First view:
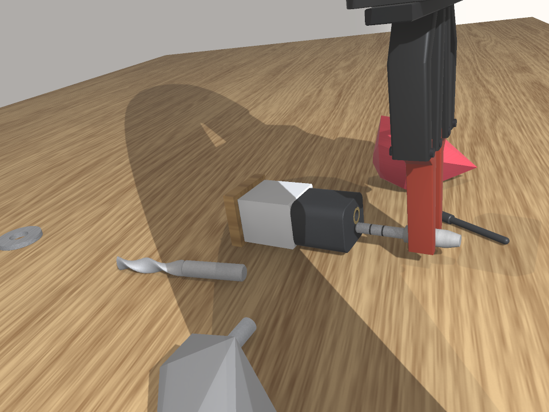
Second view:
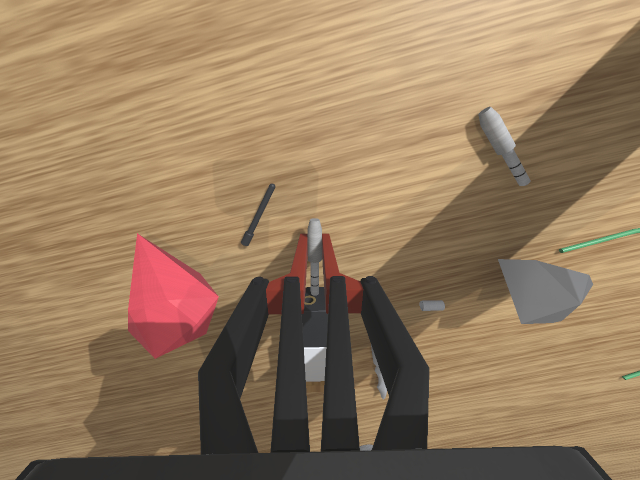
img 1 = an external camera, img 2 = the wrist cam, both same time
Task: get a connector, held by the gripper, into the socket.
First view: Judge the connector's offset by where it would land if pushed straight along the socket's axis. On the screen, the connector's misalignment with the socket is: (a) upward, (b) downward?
(b) downward
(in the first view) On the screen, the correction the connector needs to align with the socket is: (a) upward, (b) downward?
(a) upward
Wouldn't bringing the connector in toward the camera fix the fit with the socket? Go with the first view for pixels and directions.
No
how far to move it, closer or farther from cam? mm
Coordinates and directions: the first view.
farther, 1 mm
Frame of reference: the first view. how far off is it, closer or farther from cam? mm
closer, 1 mm
